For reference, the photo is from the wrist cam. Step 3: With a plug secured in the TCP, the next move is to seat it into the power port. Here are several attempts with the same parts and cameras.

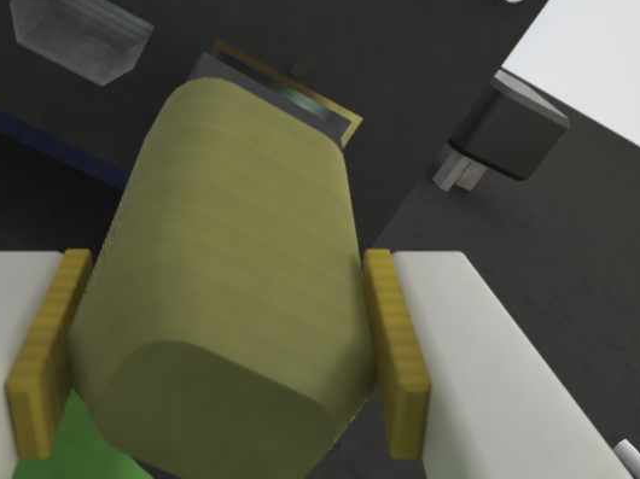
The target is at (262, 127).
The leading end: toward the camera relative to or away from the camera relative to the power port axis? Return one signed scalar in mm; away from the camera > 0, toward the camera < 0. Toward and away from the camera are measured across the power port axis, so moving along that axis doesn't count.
-2.1
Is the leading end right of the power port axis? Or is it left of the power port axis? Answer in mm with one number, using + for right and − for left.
-2.2
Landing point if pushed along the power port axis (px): (247, 113)

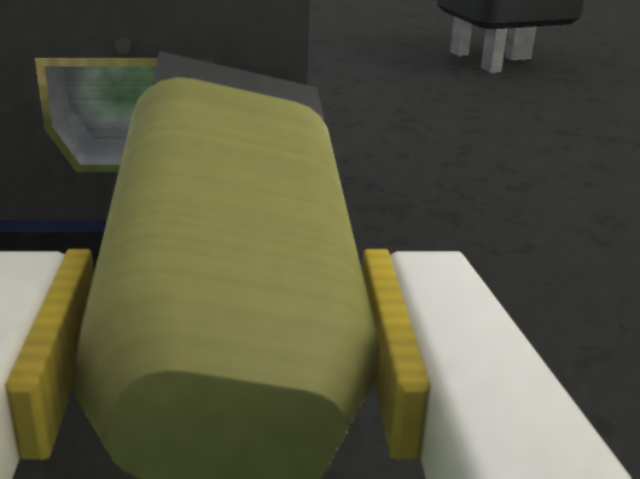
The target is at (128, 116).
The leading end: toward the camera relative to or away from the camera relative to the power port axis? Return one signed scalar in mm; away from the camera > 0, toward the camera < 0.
-5.5
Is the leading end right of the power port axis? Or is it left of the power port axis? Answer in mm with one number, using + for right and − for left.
12.4
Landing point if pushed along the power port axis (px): (228, 106)

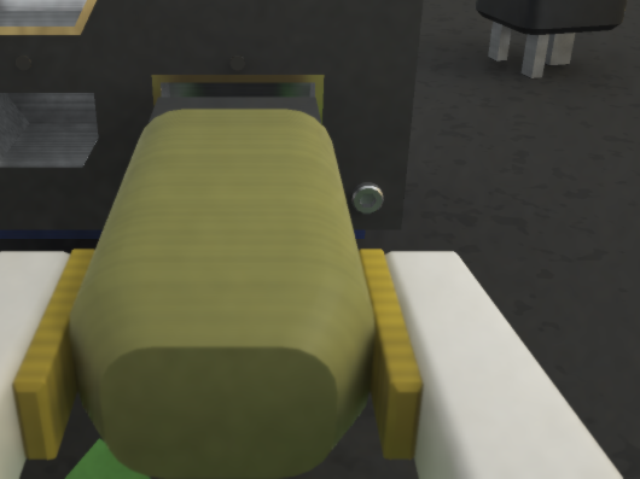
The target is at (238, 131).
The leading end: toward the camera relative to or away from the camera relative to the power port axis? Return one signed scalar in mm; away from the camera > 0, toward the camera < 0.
0.0
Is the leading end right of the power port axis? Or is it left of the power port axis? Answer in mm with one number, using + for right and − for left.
0.0
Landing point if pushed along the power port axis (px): (238, 131)

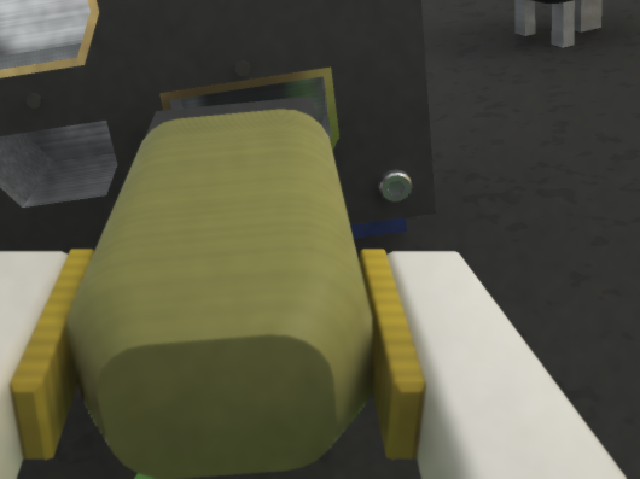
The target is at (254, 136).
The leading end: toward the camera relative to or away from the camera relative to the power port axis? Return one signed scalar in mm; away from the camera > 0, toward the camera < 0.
0.8
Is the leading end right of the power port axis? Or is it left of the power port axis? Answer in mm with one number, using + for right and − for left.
-1.9
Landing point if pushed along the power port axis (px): (240, 141)

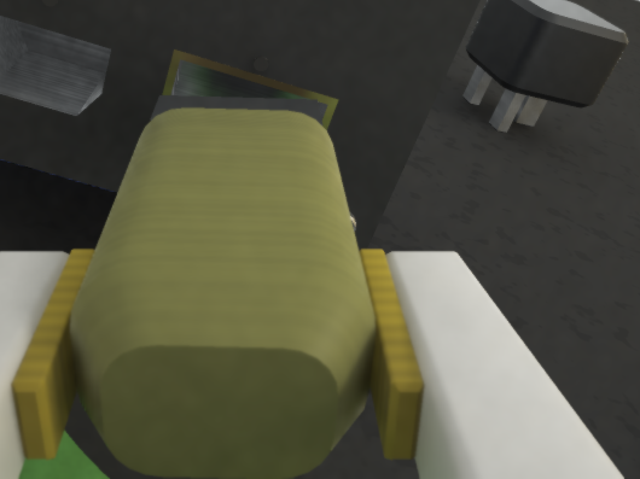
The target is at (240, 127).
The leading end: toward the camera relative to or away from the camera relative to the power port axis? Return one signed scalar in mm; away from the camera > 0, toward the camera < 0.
0.1
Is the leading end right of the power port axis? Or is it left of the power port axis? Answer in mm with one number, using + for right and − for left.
0.0
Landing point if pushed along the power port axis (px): (240, 127)

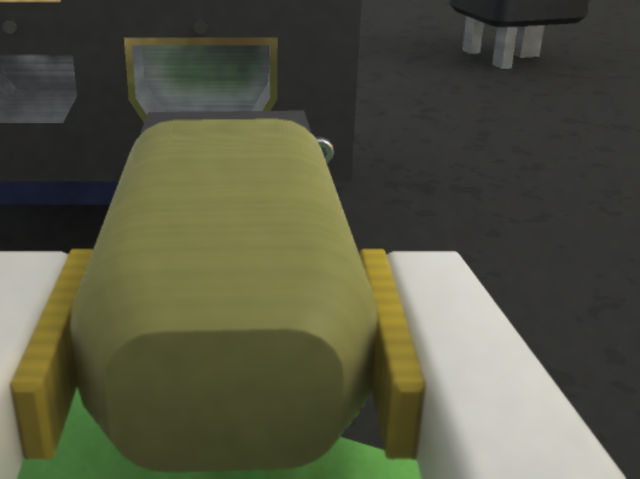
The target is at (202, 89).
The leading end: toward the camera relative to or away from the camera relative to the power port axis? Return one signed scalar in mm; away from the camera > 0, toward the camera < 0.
3.0
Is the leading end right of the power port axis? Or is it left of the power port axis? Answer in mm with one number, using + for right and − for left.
5.1
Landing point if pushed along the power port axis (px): (231, 113)

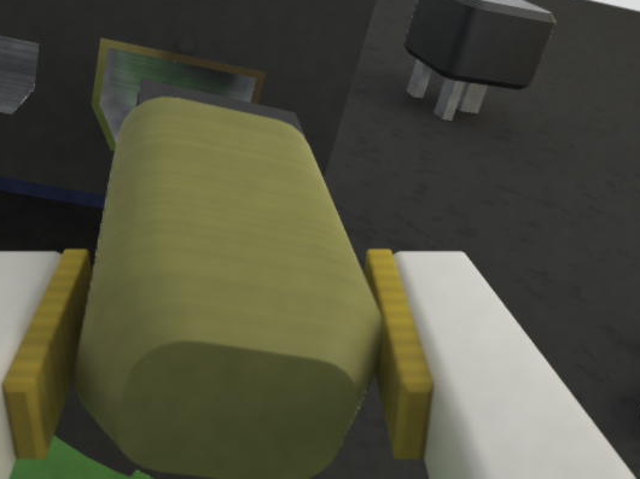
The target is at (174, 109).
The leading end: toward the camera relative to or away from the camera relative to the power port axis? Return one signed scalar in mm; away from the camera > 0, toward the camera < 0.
0.5
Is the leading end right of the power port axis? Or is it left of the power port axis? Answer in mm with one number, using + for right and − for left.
5.1
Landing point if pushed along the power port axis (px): (208, 116)

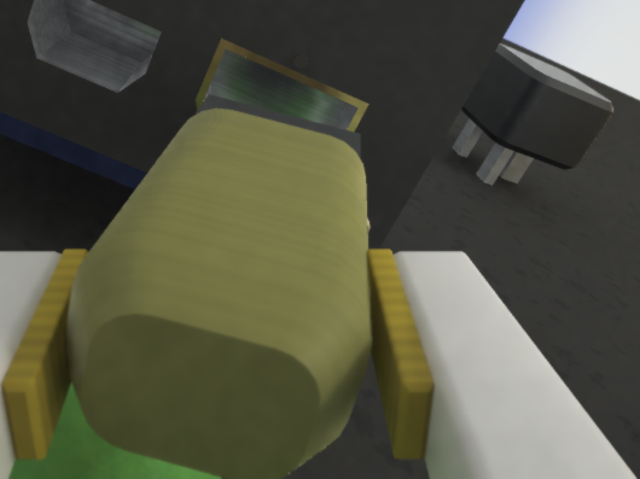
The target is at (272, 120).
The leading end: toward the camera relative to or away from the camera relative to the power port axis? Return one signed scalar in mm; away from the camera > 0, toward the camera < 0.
1.7
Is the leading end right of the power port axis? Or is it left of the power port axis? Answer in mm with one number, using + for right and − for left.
0.4
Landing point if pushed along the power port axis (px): (274, 131)
